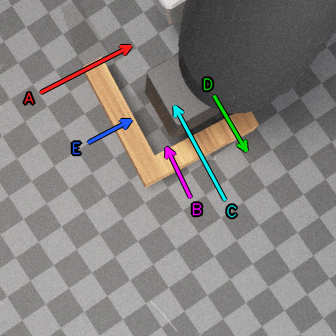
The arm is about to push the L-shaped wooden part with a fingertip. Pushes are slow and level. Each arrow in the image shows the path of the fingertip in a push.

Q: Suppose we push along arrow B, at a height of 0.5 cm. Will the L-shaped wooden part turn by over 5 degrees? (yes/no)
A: no
